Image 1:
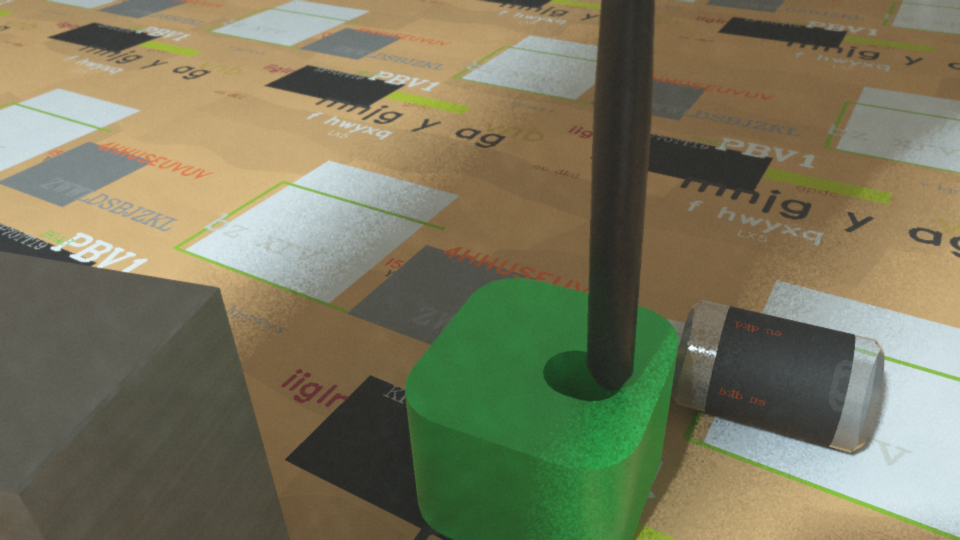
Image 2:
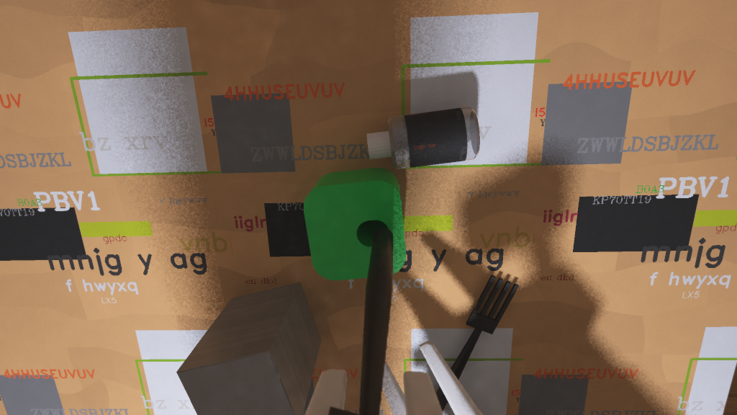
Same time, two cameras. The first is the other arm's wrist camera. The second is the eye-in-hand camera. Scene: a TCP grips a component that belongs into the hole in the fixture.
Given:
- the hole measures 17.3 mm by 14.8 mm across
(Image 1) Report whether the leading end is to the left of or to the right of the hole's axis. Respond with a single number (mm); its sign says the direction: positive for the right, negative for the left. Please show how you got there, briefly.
Leading end at (608, 381), hole at (583, 374)
Gap along the axis ≈ 0.2 mm
Pushed straight in, it lands at (608, 382)
Its miss has a component of 26.1 px to the right
Scale that way ≈ 4.77 px/mm
Offset = 26.1 / 4.77 = 5.5 mm
=> 5.5
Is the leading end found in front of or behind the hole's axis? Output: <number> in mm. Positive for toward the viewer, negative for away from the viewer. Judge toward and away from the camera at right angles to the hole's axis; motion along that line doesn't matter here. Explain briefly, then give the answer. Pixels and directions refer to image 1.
Image 1: leading end at (608, 381), hole at (583, 374)
Image 2: leading end at (383, 232), hole at (373, 233)
Let g be the gap along the axis, d the offset away from image 1's camera, and s the offset to the right in image 1
s ≈ 5.5 mm
In image 1 it looks -0.9 mm out along the axis: 0.74 g + 0.68 d - 0.02 s = -0.9
In image 2 it looks -1.0 mm out along the axis: 0.34 g - 0.84 d - 0.42 s = -1.0
Solving: g = 0.3 mm, d = -1.5 mm
=> 1.5
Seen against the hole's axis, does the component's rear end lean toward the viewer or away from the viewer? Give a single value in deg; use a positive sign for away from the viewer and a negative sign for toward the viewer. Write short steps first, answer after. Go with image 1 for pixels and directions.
Leading end at (608, 381)
50 mm back along its center line: (619, 168)
If it were straight, that would be at (627, 168)
The difference has a component of 0.3 px away from the viewer
At about 2.64 px/mm, that's 0.3 / 2.64 = 0.1 mm
Its rear end leans asin(0.1 / 50) = 0° that way
=> 0
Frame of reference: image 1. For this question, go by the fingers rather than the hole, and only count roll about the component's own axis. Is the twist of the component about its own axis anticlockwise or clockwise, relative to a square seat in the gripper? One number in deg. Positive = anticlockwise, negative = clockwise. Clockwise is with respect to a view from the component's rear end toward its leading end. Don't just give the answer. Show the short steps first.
Across its leading end, its midline runs from (598, 374) to (620, 388)
Square in the fingers, that would run from (595, 376) to (622, 386)
So it's rolled about 15° clockwise
=> -15
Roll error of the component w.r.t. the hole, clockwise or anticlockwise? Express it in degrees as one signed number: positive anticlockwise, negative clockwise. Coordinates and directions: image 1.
-22
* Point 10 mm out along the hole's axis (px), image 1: (585, 338)
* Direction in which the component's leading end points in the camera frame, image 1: [0.06, 0.83, 0.56]
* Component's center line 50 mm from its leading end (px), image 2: (380, 275)
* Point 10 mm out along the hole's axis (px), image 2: (372, 240)
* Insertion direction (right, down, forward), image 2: [0.04, -0.28, 0.96]
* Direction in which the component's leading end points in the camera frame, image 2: [0.06, -0.29, 0.96]
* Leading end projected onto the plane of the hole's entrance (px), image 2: (383, 232)
